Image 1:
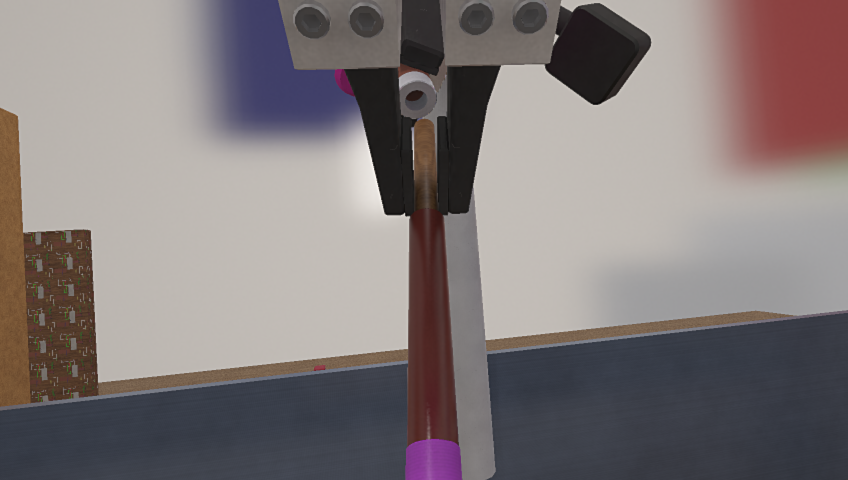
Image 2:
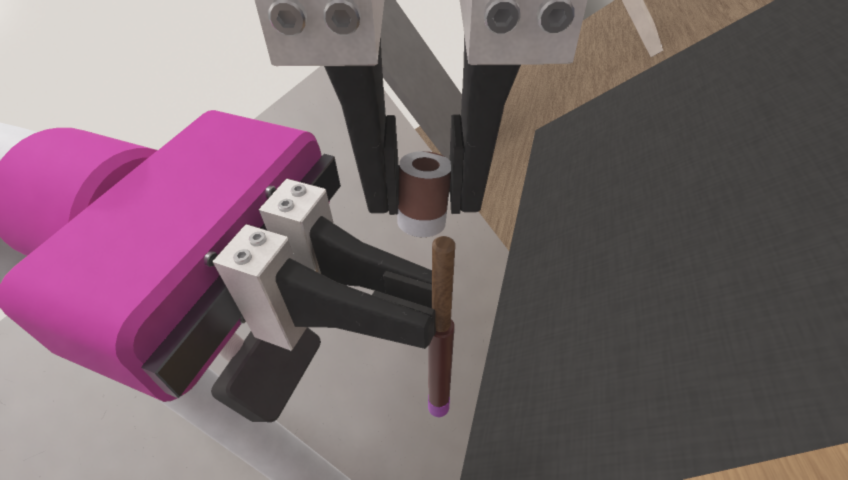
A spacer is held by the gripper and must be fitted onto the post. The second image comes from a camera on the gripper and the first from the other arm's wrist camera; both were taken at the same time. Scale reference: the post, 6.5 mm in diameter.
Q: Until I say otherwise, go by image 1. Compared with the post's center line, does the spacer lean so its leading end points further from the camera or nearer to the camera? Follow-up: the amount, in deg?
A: 1° nearer
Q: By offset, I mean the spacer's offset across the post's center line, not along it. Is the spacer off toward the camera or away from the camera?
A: toward the camera
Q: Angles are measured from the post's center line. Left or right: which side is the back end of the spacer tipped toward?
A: Left
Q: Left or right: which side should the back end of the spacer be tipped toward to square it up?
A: Right
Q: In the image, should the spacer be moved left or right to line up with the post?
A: Right
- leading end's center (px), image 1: (416, 100)
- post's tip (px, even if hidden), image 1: (424, 125)
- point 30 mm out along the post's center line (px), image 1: (422, 79)
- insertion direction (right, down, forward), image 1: [0.03, 0.73, -0.69]
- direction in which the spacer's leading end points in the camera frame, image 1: [0.20, 0.70, -0.68]
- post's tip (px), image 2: (443, 242)
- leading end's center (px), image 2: (421, 222)
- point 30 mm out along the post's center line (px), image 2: (446, 156)
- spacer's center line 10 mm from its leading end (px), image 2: (423, 193)
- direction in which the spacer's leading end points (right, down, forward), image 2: [-0.07, 0.78, 0.63]
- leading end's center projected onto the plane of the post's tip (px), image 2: (421, 229)
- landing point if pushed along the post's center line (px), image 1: (416, 105)
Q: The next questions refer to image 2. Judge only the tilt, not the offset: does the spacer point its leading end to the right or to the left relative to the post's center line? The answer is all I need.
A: left
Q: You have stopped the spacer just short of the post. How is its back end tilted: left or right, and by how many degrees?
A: Right, 4°
